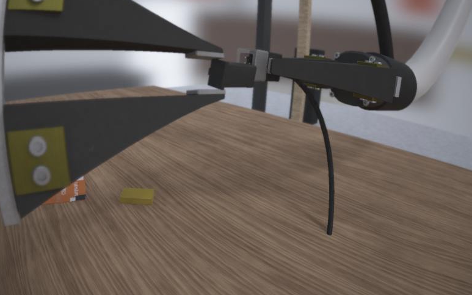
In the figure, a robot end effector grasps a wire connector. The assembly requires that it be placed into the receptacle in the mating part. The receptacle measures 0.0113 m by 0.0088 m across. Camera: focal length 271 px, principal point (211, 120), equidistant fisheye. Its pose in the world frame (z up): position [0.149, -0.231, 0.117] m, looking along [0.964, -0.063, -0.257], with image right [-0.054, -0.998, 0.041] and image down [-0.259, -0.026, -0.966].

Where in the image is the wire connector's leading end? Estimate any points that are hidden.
(249, 75)

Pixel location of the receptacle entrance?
(245, 64)

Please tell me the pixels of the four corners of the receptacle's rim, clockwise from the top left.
(240, 52), (253, 53), (250, 75), (237, 73)

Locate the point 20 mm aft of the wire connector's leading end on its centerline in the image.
(220, 74)

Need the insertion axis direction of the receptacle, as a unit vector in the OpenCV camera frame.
[0.74, -0.08, 0.67]

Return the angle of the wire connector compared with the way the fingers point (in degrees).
0 degrees

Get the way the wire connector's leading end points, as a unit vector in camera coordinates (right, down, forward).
[0.74, -0.08, 0.67]

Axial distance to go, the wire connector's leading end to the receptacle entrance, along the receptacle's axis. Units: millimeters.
2.1 mm

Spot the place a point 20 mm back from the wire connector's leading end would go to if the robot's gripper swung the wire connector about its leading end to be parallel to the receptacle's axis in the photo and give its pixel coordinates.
(220, 74)

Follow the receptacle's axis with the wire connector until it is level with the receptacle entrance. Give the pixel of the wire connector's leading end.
(251, 75)

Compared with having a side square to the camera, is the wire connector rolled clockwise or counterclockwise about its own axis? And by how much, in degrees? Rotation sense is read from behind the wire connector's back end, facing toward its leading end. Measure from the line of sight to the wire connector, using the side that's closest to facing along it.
Clockwise, 10 degrees

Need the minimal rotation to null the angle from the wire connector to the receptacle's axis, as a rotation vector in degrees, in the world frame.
[0, 0, 0]

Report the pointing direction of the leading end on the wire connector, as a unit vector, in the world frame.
[0.63, -0.78, -0.06]

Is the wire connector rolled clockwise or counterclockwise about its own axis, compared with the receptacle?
Clockwise

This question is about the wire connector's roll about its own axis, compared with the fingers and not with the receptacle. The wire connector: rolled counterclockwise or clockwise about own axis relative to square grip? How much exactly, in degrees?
Clockwise, 17 degrees

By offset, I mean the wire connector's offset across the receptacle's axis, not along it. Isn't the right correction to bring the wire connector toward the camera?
No
